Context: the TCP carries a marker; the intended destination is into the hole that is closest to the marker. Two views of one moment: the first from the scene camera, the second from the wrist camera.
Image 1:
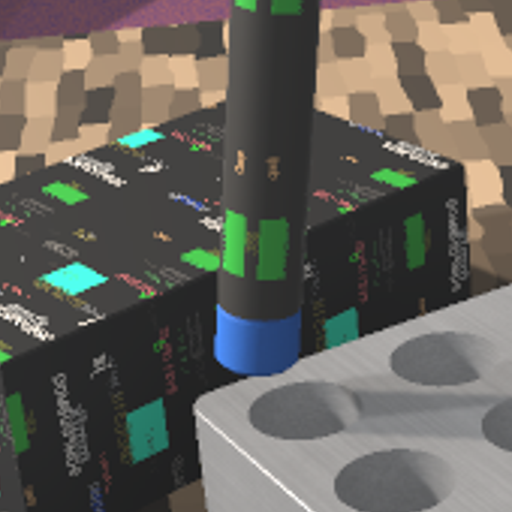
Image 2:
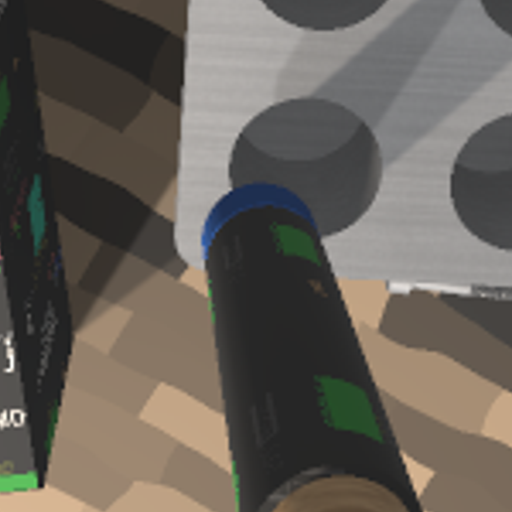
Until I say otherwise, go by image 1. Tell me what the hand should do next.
Swing the marker's back end 8.3° left, pivoting on its leading end. Move the marker 8.2 mm right and 3.0 mm towards the camera. Then guide it straight in.
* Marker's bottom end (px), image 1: x=256, y=359
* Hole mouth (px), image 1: x=305, y=409
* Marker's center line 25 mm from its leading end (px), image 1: x=263, y=239
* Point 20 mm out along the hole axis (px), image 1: x=296, y=317
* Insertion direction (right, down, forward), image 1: [0.07, 0.88, 0.47]
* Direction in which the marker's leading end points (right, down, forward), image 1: [-0.07, 0.89, 0.45]
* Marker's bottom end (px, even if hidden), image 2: x=259, y=236
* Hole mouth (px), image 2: x=306, y=169
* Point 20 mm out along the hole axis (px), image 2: x=311, y=227
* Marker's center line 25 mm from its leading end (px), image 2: x=274, y=296
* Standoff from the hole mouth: 10.3 mm
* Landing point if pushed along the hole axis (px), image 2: x=258, y=206
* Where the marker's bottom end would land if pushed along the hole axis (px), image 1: x=262, y=406
